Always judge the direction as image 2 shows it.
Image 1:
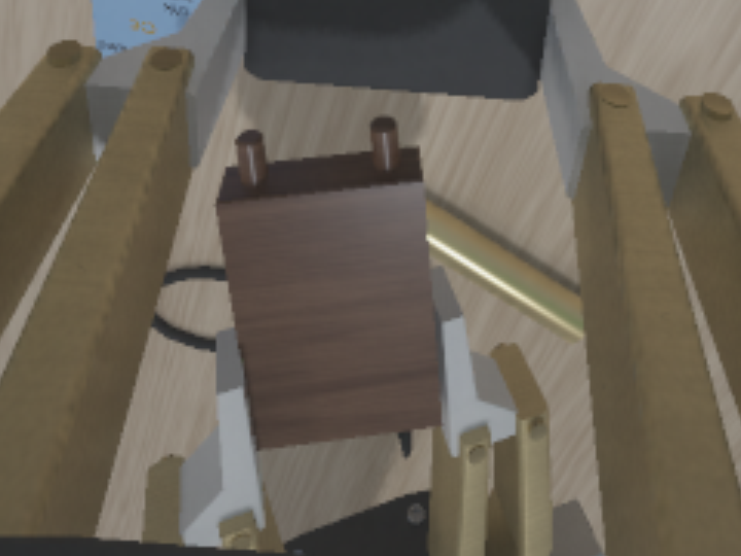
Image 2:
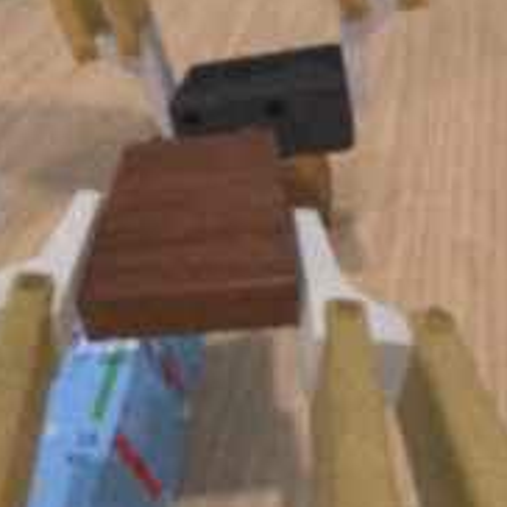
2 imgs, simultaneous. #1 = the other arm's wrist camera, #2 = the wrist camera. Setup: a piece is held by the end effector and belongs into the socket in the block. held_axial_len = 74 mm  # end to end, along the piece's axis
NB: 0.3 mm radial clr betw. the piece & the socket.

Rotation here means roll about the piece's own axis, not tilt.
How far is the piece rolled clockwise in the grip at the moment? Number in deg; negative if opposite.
-12
